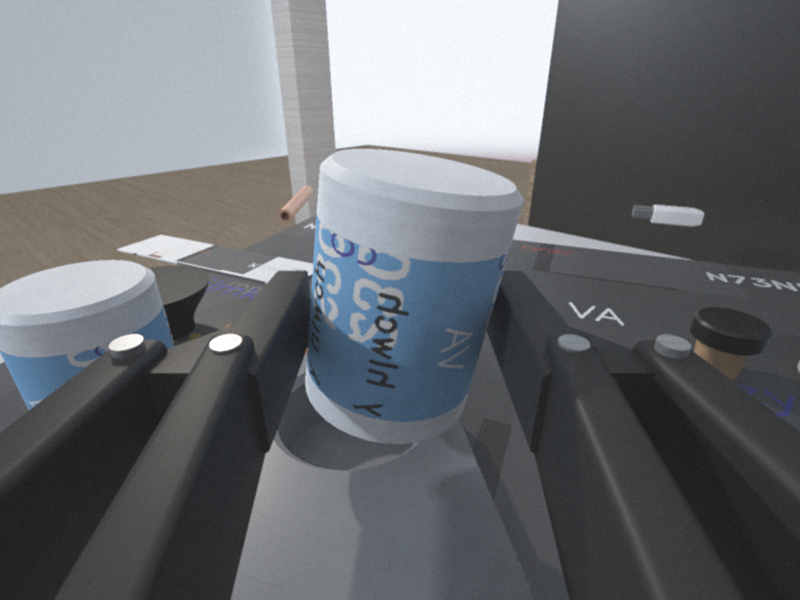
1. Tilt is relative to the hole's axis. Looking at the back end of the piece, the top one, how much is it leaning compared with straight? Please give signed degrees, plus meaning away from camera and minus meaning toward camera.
-1.6°
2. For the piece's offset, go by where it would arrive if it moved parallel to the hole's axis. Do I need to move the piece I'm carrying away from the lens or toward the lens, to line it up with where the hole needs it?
I need to move it away from the lens.
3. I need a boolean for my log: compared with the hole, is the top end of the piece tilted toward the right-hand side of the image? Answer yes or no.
yes
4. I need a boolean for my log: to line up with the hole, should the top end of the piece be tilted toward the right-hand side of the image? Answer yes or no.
no
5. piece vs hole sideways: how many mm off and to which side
9.0 mm, right
